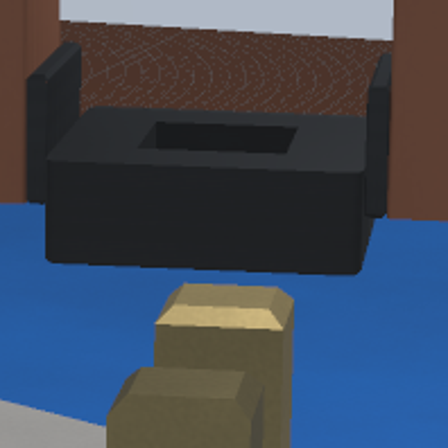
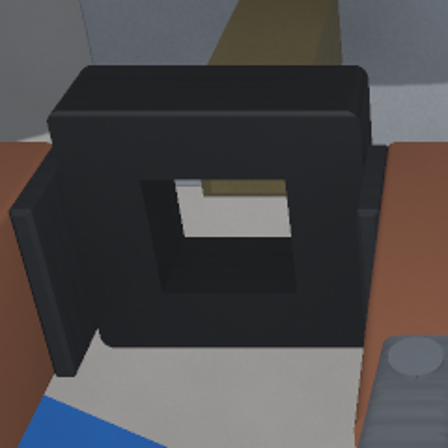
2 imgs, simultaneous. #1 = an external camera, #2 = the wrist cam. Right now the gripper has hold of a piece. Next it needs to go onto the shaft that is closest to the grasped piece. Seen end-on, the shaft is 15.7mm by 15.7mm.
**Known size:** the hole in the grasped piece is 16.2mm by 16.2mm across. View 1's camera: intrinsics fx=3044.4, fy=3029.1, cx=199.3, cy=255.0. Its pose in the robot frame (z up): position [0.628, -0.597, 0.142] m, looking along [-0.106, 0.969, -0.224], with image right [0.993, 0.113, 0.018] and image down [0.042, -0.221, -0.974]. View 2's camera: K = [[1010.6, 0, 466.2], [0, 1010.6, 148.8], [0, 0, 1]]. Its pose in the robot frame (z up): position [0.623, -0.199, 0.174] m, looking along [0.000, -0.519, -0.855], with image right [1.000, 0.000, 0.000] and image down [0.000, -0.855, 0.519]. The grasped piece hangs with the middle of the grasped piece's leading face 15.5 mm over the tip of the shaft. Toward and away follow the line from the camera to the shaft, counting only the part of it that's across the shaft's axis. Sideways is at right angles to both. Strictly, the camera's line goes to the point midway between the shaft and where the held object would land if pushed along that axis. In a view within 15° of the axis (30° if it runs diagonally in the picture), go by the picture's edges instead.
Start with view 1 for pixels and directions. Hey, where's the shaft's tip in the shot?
[187, 382]
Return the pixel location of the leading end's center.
[217, 236]
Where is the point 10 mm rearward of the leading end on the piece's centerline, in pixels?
[219, 148]
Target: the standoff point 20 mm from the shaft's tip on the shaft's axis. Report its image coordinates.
[190, 206]
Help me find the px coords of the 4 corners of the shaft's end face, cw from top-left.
[141, 366], [245, 371], [234, 399], [127, 394]
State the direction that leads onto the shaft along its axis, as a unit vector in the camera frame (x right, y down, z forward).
[-0.02, 0.97, 0.22]
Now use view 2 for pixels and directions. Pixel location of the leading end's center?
[240, 185]
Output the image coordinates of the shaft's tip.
[248, 158]
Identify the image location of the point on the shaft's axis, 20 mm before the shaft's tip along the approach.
[218, 243]
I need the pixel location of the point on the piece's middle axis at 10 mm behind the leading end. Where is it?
[223, 232]
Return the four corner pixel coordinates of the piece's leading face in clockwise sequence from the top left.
[78, 63], [368, 63], [380, 290], [128, 290]
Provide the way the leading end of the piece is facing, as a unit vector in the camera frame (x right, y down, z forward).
[0.00, -0.52, 0.85]
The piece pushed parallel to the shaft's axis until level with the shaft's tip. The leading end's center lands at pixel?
[261, 123]
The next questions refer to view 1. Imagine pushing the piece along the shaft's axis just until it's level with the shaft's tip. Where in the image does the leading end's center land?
[214, 370]
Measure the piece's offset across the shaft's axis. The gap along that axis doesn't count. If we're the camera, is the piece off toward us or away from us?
away from us
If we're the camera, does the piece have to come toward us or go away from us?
toward us
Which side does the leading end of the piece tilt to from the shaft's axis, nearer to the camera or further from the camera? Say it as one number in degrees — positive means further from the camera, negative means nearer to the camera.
0
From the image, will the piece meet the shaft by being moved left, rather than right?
Yes
